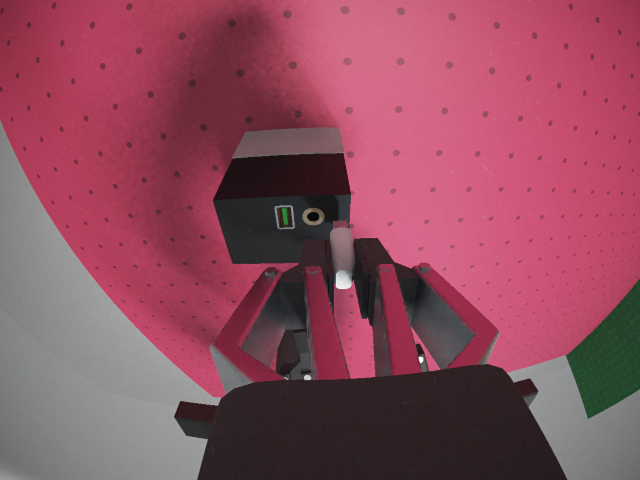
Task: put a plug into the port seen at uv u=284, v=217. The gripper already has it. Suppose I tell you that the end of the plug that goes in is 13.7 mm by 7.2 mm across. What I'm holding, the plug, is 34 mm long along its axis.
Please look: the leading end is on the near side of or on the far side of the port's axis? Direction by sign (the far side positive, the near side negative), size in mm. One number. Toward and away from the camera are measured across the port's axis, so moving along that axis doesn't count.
3

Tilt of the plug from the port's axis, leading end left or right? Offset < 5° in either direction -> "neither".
neither
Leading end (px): (339, 230)
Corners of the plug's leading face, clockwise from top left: (332, 220), (346, 220), (345, 239), (332, 240)
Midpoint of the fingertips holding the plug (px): (341, 258)
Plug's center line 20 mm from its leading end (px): (342, 257)
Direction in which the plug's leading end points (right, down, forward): [-0.02, -0.70, 0.72]
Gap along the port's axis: 7 mm
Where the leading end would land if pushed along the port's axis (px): (338, 222)
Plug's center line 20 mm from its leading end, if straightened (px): (342, 257)
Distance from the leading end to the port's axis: 30 mm
